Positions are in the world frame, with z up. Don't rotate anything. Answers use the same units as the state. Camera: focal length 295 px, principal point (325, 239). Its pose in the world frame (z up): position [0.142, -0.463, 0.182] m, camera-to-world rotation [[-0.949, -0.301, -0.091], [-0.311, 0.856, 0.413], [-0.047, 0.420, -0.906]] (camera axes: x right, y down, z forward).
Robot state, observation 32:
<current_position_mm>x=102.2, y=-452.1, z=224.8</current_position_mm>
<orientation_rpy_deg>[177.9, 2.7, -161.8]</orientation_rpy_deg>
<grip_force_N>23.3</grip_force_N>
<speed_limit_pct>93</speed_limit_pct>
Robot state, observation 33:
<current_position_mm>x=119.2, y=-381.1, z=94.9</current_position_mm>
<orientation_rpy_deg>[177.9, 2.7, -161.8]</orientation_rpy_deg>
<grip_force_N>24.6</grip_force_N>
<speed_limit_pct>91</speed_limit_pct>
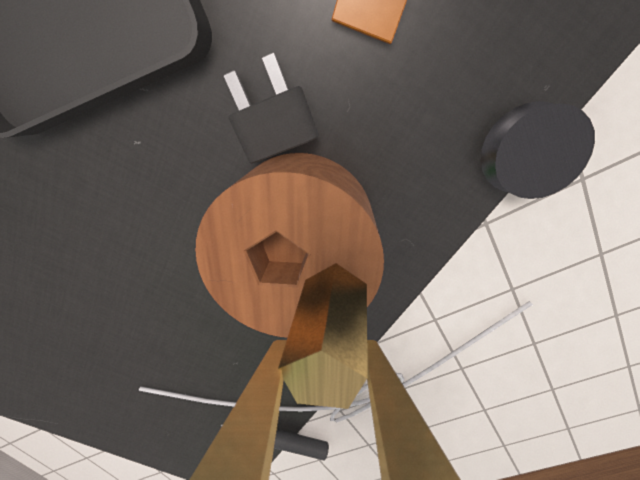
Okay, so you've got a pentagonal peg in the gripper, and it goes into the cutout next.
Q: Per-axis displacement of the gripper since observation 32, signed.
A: x=17.0, y=71.0, z=-129.9
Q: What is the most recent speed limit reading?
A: 91%
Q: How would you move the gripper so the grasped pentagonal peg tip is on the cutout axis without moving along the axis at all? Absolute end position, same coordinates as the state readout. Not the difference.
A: x=150.3, y=-381.2, z=94.9
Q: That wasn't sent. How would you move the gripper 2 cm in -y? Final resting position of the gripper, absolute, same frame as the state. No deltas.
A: x=119.2, y=-401.1, z=94.9
